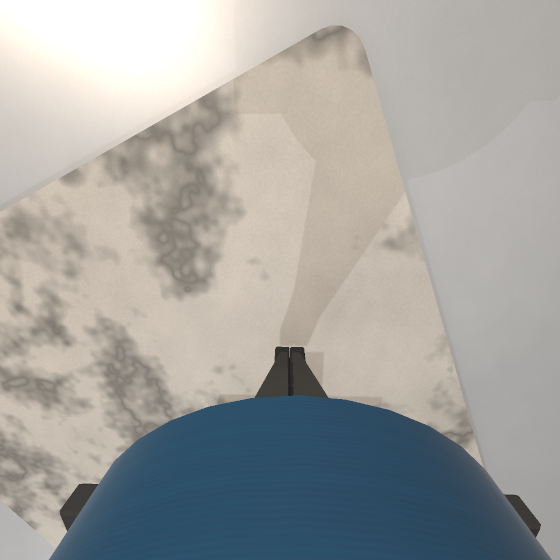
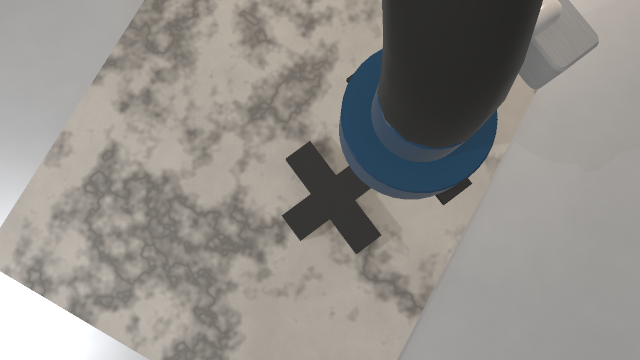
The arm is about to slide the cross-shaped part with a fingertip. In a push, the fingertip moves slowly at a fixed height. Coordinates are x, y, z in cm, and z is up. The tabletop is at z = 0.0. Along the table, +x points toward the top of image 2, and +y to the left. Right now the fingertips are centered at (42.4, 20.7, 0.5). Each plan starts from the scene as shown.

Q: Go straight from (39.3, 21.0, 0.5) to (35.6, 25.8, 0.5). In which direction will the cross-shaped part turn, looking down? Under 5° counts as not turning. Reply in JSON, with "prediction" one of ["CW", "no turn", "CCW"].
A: {"prediction": "CW"}

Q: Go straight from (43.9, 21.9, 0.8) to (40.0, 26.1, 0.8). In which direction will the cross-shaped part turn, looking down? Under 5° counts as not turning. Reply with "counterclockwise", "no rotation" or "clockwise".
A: counterclockwise

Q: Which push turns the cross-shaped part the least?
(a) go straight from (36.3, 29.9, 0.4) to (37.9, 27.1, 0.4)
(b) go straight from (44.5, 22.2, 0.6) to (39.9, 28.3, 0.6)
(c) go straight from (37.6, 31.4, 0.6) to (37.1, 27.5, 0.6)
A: (a)

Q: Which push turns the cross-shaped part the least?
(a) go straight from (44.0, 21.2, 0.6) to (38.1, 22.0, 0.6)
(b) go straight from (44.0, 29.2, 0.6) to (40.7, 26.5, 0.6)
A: (b)

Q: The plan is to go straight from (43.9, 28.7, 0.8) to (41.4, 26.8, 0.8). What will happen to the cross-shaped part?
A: It slides along with almost no turn.

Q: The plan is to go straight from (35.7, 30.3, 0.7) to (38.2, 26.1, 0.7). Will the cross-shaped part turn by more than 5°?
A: No

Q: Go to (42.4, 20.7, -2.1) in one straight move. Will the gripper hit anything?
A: Yes

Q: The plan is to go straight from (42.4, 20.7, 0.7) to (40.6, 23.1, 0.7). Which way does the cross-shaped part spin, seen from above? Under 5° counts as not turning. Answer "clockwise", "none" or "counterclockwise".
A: none

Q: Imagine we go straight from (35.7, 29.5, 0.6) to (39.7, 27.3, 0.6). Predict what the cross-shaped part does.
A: It slides, and turns clockwise by about 20° (seen from above).

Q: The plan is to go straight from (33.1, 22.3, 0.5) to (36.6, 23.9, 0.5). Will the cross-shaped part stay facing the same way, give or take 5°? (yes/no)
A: yes

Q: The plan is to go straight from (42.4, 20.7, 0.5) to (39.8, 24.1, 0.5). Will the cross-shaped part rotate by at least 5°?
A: No.
